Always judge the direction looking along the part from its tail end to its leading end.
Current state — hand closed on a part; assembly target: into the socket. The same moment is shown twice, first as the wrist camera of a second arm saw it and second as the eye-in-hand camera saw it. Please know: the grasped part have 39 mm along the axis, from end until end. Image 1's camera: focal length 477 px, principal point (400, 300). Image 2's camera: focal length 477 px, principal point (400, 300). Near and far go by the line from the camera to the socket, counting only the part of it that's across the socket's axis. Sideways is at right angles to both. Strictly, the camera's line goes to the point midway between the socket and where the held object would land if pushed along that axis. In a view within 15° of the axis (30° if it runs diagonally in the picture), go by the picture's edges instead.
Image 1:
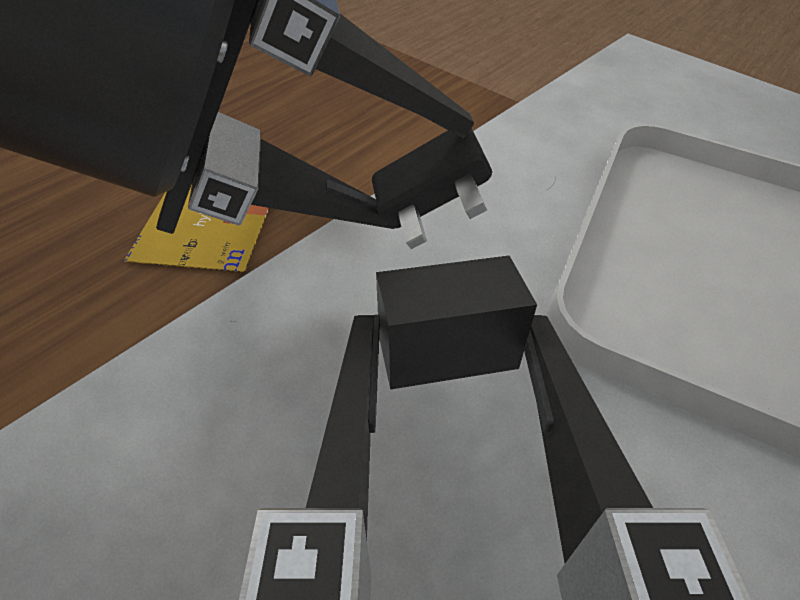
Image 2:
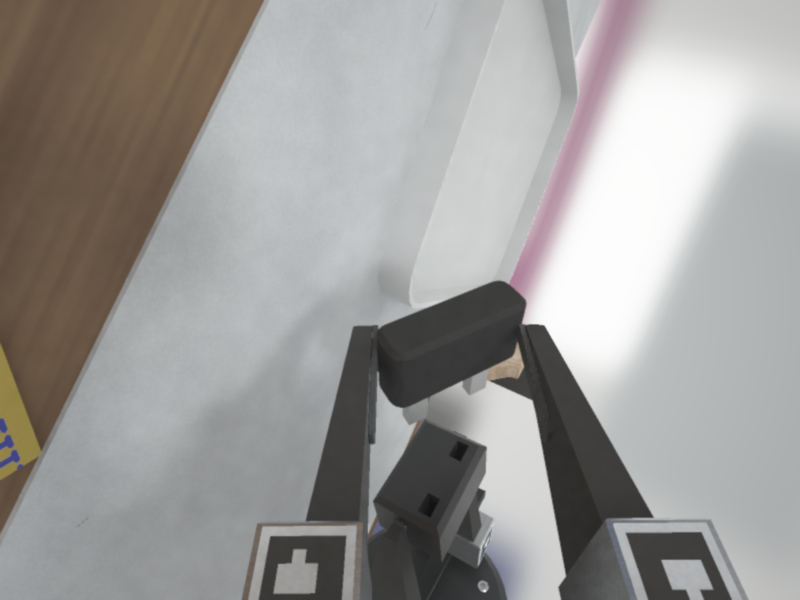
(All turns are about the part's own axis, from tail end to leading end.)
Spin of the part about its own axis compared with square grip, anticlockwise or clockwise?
Anticlockwise

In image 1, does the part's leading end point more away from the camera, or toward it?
Toward

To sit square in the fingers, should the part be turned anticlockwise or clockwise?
Clockwise
